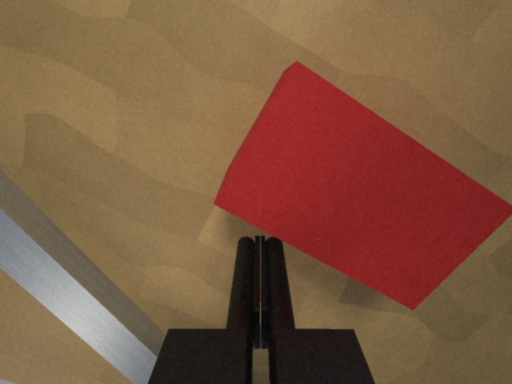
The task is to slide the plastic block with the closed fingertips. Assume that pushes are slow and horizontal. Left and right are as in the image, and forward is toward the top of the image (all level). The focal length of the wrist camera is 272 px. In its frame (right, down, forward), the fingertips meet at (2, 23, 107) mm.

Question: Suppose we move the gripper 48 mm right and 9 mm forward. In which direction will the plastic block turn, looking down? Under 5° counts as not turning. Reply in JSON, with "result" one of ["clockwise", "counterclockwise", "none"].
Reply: {"result": "counterclockwise"}
